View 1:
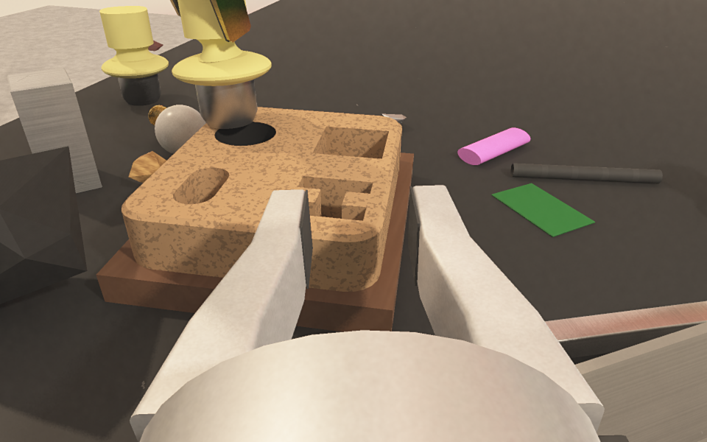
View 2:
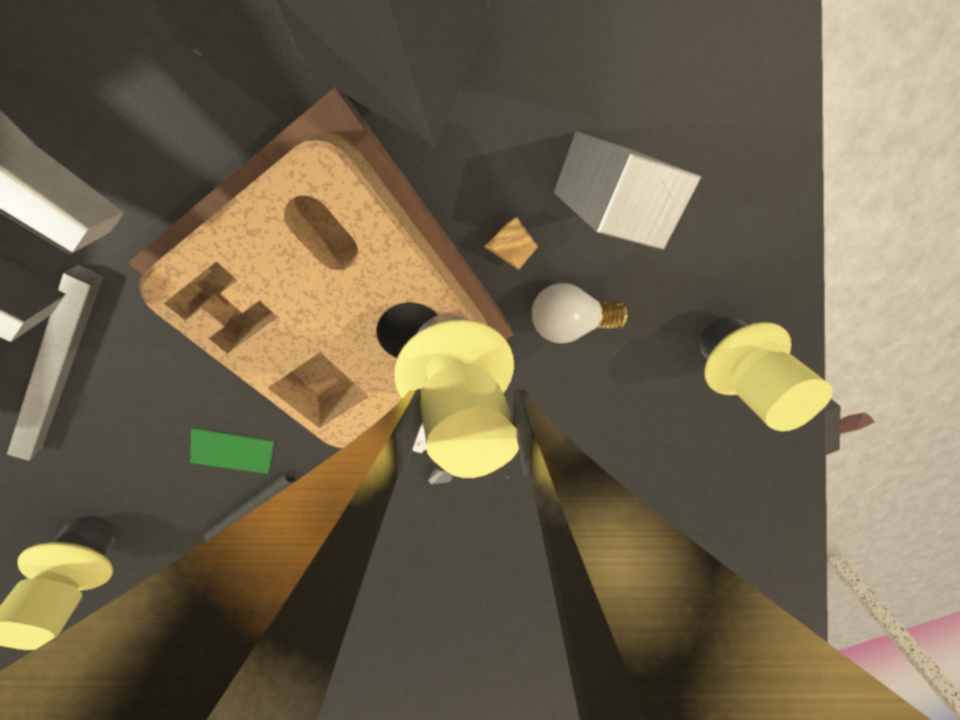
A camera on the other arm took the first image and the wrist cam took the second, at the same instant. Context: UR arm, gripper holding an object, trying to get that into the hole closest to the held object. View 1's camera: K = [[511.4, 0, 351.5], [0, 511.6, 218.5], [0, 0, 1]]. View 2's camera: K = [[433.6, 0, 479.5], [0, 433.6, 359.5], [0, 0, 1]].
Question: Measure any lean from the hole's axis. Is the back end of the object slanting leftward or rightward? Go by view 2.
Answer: It slants rightward.
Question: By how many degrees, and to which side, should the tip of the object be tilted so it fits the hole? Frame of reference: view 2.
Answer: 5° to the right
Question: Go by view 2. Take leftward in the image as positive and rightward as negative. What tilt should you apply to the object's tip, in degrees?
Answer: -5°
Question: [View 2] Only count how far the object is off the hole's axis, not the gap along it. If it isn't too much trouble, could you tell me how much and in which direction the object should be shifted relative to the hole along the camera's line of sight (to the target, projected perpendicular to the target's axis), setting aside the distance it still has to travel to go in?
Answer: 2.3 mm toward the camera
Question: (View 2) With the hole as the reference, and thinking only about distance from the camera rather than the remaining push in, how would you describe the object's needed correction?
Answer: Closer to the camera
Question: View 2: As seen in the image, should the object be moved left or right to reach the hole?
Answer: Left
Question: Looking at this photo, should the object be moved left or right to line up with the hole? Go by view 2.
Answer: It should be moved left.
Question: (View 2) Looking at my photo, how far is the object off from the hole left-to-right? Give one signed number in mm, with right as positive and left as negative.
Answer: +15.0 mm
